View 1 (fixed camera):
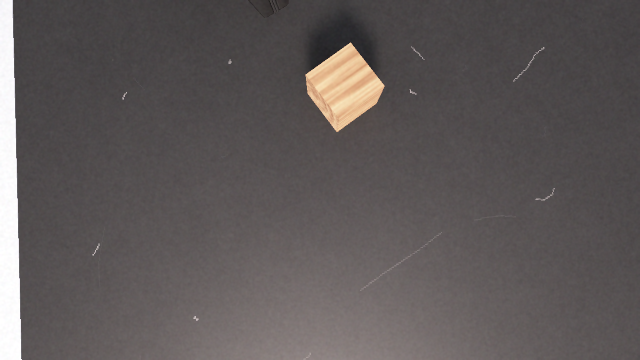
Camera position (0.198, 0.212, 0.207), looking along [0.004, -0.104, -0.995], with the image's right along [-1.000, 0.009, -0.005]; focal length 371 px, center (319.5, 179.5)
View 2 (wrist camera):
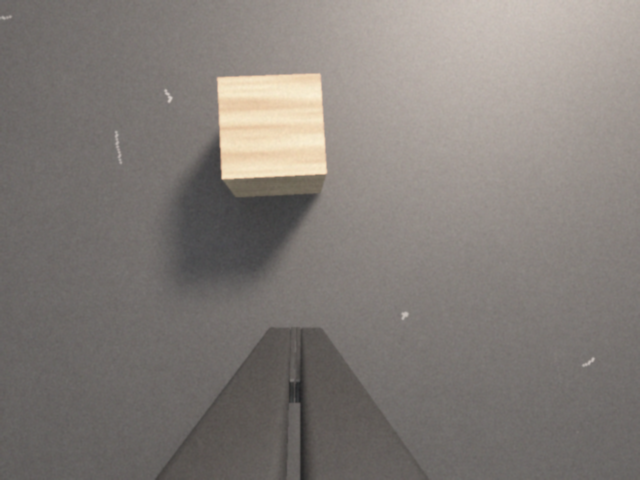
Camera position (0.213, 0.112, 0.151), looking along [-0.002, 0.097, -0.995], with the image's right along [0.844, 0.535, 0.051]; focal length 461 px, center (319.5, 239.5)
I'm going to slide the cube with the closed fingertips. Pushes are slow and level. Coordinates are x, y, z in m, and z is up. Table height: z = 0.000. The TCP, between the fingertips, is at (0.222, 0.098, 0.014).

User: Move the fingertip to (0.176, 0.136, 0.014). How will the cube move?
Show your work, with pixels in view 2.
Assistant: The push goes from (295, 337) to (235, 145).
In view 2, it goes mostly up.
The center of mass is at (274, 140).
The push's line passes left of the center of mass.
Pushing up, left of the center of mass, turns it clockwise.
Answer: It slides, and turns clockwise by about 25° (seen from above).

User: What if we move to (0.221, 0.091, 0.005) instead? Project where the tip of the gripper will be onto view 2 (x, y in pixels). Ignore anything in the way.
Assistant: (279, 350)
